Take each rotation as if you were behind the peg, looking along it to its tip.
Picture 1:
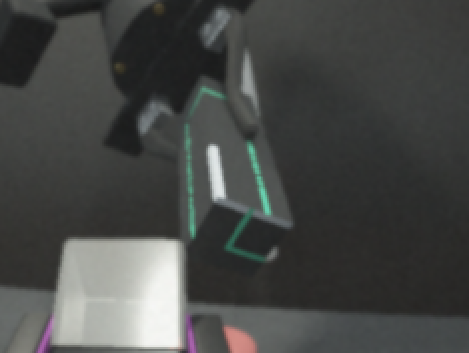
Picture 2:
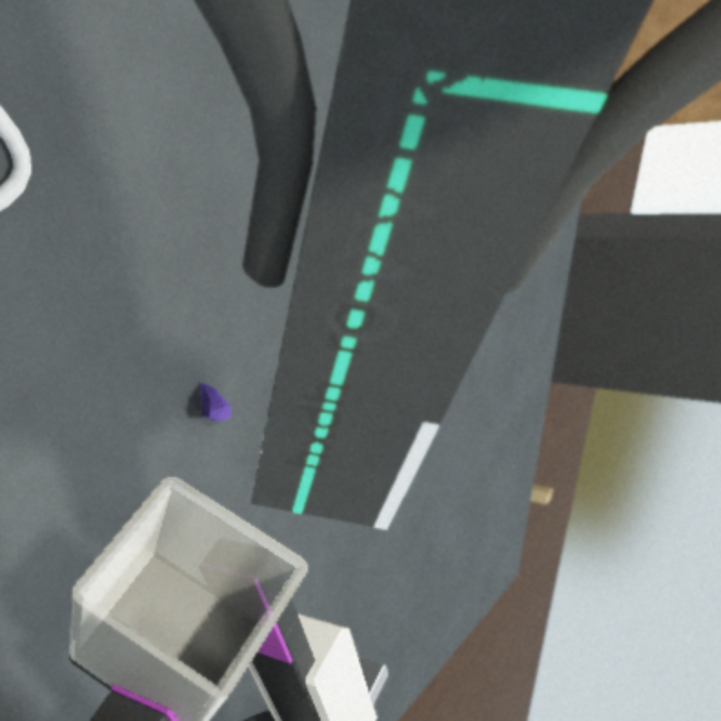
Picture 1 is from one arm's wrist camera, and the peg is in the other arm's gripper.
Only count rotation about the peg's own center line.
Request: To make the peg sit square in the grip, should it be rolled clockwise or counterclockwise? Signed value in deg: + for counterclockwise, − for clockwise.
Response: 11

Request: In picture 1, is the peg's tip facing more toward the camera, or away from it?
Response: toward
